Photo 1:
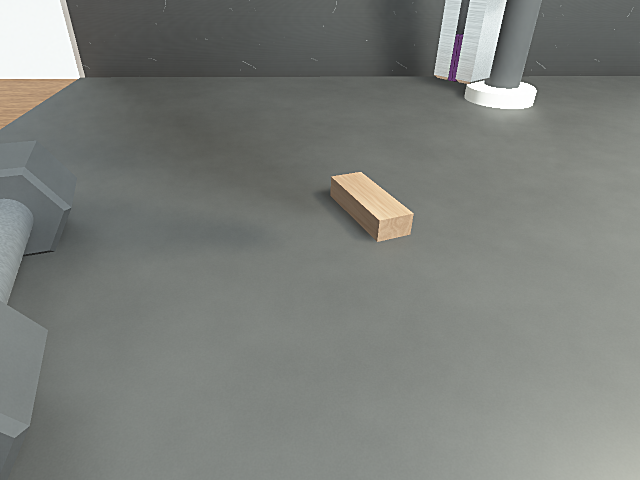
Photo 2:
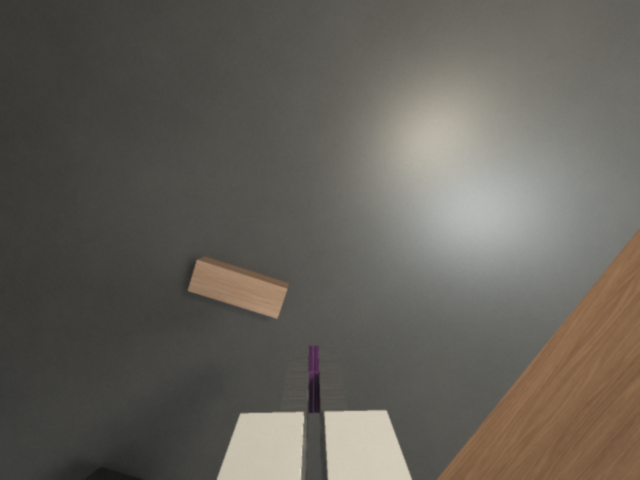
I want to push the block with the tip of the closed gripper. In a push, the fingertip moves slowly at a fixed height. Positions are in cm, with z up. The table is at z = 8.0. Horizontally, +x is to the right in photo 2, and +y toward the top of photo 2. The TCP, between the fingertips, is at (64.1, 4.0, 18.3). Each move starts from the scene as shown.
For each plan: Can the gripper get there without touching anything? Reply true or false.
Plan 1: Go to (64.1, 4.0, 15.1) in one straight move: true
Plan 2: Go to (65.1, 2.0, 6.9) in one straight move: false
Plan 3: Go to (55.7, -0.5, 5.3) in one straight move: false
